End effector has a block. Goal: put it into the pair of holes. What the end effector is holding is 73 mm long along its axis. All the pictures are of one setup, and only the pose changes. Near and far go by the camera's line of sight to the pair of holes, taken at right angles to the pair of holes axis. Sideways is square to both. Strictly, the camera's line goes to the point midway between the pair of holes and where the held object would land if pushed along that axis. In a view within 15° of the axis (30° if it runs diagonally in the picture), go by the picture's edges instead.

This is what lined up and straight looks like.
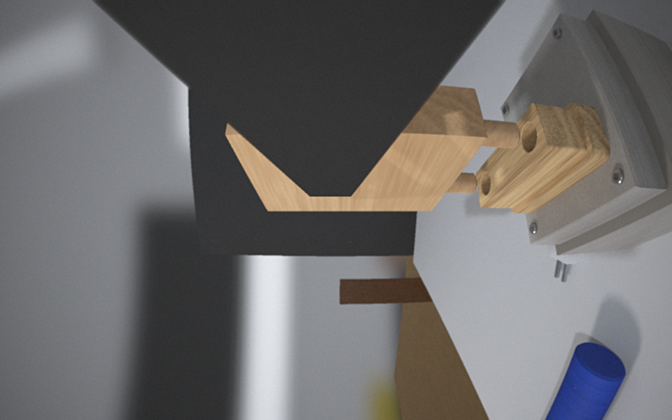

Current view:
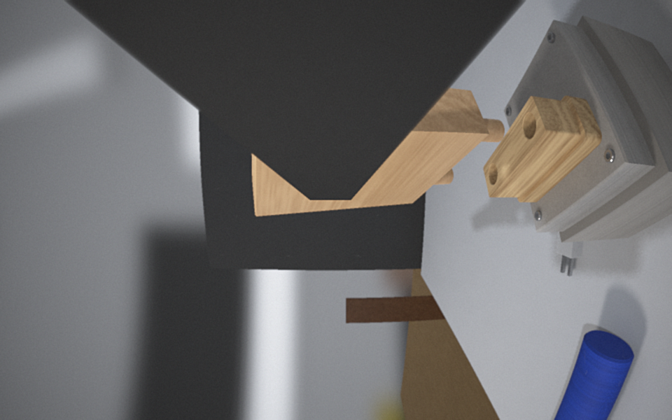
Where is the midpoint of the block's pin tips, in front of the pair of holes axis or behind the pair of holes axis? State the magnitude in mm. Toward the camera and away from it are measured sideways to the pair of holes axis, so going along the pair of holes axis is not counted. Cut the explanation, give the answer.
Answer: Behind, 2.3 mm
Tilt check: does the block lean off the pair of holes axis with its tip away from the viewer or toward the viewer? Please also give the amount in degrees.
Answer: Away, 16 degrees
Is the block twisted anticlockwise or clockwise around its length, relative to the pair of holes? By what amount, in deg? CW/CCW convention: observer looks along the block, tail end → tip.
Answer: Clockwise, 4 degrees
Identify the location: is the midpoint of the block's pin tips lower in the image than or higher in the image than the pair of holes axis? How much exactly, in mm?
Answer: Lower, 1.5 mm
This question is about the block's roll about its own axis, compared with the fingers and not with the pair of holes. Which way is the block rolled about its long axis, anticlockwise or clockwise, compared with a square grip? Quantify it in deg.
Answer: Anticlockwise, 1 degree

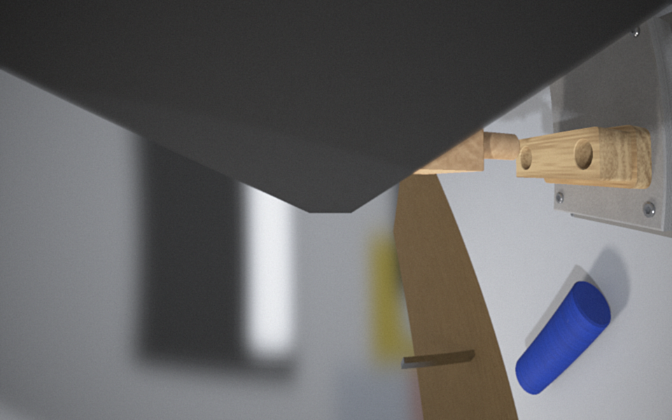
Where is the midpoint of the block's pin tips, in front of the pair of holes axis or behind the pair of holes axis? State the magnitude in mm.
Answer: Behind, 7.0 mm
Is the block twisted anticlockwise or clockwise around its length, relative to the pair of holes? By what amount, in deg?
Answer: Anticlockwise, 1 degree
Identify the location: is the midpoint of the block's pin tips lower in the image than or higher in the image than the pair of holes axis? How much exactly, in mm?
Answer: Higher, 0.6 mm
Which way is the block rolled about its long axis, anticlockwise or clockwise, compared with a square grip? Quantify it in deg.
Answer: Clockwise, 25 degrees

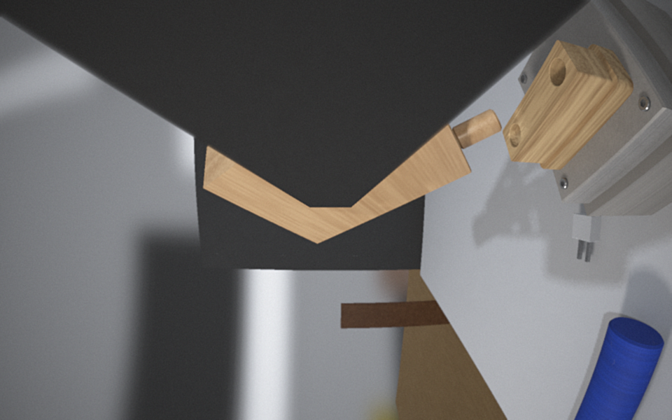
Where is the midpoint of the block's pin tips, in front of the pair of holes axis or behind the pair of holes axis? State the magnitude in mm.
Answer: In front, 14.7 mm
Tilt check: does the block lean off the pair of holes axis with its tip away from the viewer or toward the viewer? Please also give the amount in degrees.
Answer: Toward, 15 degrees
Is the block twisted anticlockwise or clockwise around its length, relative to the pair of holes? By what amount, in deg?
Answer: Anticlockwise, 4 degrees
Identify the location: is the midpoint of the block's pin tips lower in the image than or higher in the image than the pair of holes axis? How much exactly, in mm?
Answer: Higher, 4.7 mm
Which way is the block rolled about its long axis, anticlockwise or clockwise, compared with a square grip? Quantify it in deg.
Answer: Anticlockwise, 5 degrees

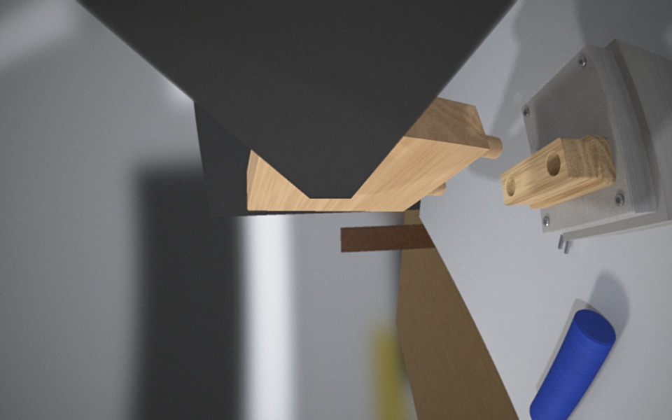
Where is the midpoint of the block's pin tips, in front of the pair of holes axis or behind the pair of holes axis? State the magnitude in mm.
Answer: Behind, 0.8 mm
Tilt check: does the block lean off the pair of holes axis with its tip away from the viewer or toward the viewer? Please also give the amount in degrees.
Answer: Away, 19 degrees
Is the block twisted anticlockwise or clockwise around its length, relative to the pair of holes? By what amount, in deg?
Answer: Anticlockwise, 9 degrees
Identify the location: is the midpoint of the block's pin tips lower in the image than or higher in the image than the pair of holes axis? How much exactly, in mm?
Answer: Higher, 2.7 mm
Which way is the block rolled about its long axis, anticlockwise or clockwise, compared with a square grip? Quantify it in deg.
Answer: Anticlockwise, 1 degree

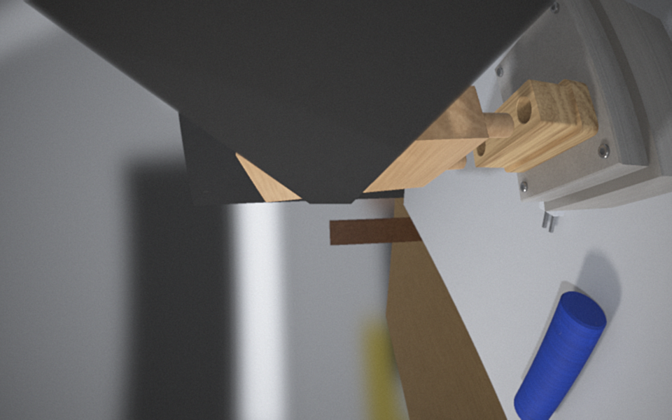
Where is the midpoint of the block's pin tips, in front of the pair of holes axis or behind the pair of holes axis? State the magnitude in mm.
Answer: In front, 1.8 mm
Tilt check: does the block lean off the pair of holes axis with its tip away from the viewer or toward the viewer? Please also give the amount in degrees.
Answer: Away, 4 degrees
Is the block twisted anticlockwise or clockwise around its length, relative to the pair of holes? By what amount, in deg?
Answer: 0 degrees
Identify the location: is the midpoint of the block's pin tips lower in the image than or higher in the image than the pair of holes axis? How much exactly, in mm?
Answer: Lower, 5.2 mm
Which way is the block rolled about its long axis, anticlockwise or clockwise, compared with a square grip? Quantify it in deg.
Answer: Clockwise, 10 degrees

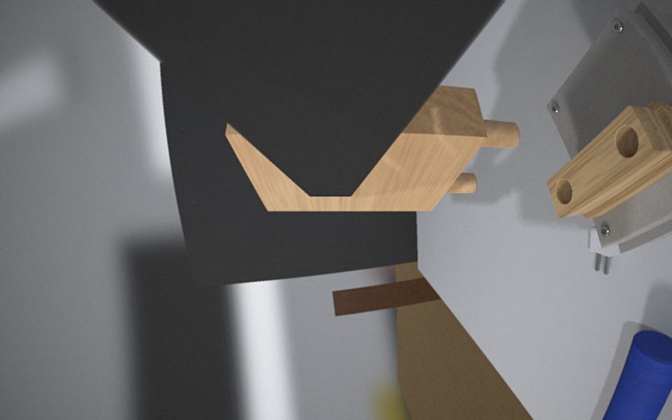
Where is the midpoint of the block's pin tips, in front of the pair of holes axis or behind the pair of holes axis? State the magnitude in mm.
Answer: Behind, 20.0 mm
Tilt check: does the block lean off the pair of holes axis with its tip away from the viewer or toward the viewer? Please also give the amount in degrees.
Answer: Toward, 4 degrees
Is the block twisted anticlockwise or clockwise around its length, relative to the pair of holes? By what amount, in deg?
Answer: Clockwise, 2 degrees
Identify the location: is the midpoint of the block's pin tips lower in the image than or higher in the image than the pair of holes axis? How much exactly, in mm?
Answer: Higher, 4.6 mm
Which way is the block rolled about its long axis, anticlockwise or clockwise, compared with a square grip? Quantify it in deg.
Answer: 0 degrees

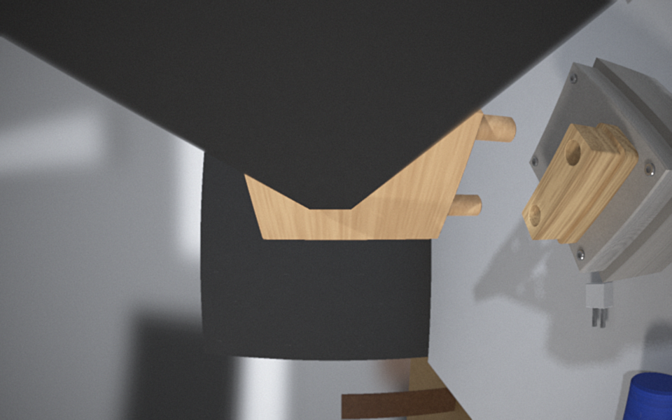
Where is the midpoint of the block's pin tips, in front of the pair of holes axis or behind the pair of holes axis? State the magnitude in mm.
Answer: In front, 5.1 mm
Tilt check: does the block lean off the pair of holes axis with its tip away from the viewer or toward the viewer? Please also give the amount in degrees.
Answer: 0 degrees
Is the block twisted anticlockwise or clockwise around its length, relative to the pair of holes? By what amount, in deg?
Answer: 0 degrees
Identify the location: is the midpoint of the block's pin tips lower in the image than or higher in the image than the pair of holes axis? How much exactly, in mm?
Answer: Higher, 4.3 mm
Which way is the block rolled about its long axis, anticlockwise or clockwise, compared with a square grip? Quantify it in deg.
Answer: Anticlockwise, 20 degrees
